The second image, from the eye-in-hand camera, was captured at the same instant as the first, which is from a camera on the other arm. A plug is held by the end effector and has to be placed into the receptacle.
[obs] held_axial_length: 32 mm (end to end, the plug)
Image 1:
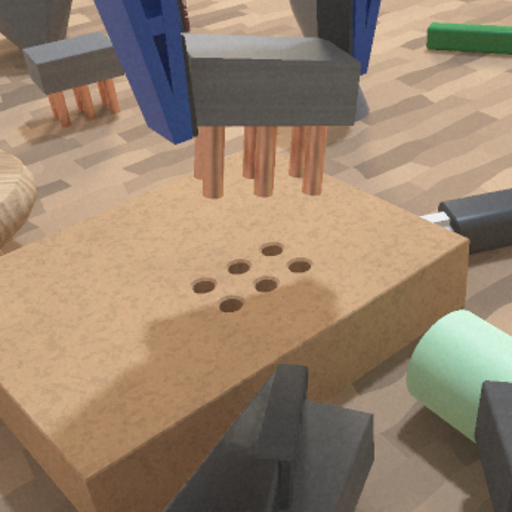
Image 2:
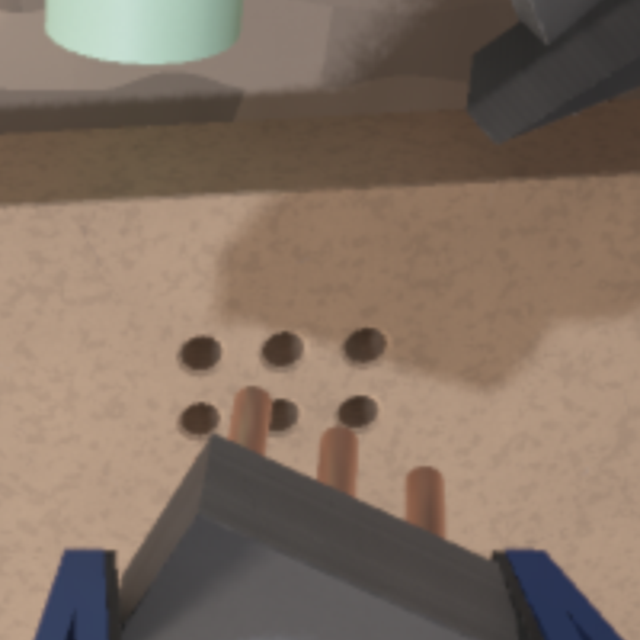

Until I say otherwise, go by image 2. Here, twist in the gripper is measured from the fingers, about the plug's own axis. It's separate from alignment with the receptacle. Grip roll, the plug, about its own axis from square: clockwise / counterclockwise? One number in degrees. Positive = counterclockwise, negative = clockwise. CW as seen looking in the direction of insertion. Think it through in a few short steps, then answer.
Across its leading end, its midline runs from (219, 429) to (410, 517)
Square in the fingers, that would run from (208, 460) to (425, 487)
So it's rolled about 22° clockwise
Answer: -22

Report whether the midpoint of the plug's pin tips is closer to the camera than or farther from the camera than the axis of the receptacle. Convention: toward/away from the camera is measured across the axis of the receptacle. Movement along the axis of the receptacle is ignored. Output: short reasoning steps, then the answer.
Image 2: leading end at (315, 473), receptacle at (281, 385)
Image 1: leading end at (257, 184), receptacle at (252, 275)
Let g be the gap along the axis, d the offset away from image 2's camera, and s the offset to the right in image 2
s ≈ 1.5 mm
In image 2 it looks 11.9 mm out along the axis: 0.59 g + 0.81 d - 0.01 s = 11.9
In image 1 it looks 21.6 mm out along the axis: 0.82 g + 0.38 d - 0.42 s = 21.6
Solving: g = 30.6 mm, d = -7.6 mm
Answer: closer

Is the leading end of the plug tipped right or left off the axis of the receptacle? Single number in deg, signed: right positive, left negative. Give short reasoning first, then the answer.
Leading end at (315, 473)
20 mm back along its center line: (307, 581)
If it were straight, that would be at (343, 582)
The difference has a component of 34.9 px left
At about 8.8 px/mm, that's 34.9 / 8.8 = 4.0 mm
Its rear end leans asin(4.0 / 20) = 12° that way, so its leading end points right
Answer: 12

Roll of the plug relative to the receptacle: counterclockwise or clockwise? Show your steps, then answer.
Across its leading end, its midline runs from (219, 429) to (410, 517)
Matched to the receptacle, that would run from (208, 464) to (426, 483)
So it's rolled about 25° clockwise
Answer: clockwise

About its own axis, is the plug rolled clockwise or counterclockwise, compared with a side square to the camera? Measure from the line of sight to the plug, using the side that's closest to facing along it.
clockwise
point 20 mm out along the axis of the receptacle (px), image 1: (243, 211)
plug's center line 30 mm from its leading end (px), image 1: (263, 57)
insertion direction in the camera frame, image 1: [0.06, 0.79, 0.61]
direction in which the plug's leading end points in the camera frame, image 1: [-0.09, 0.86, 0.49]
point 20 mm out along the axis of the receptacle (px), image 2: (302, 468)
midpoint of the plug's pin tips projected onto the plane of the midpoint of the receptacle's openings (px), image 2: (282, 344)
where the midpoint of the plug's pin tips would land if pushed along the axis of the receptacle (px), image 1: (269, 285)
